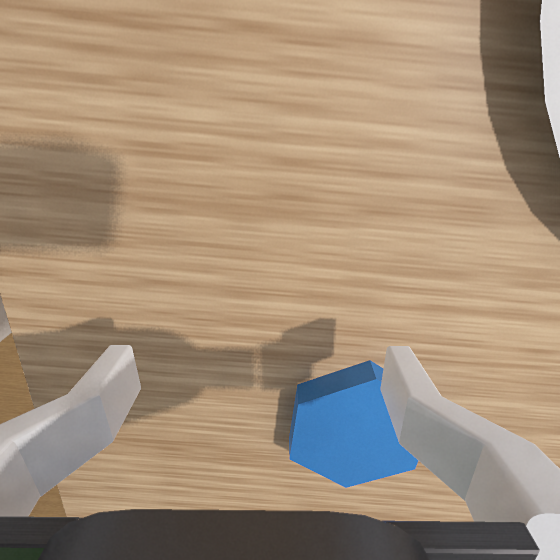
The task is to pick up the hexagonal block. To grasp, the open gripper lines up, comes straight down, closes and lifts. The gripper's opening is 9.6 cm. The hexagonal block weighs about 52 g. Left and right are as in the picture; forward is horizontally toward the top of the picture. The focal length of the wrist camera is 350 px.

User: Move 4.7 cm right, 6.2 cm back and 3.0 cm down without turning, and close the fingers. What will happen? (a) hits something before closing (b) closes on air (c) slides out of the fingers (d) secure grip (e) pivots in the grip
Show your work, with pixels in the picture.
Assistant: Open fingertips: [264, 423] and [442, 424]
Their height above the table: 0.5 cm
Way in: clear.
The fingers overlap it by 0.9 cm from their tips.
Width at the pads: 7.0 cm
Once gripped, the pads press on it about 5° from head-on.
Weight: about 52 g
Center of mass: [357, 427], 0.0 cm horizontally from the middle of where it's gripped
The pads can hold that.
Answer: d

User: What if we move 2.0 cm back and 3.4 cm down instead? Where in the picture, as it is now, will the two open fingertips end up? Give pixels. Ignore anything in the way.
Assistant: [169, 353] and [360, 354]

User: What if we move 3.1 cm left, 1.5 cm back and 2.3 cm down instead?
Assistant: [96, 359] and [300, 360]

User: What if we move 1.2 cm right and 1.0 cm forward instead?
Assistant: [163, 347] and [418, 348]
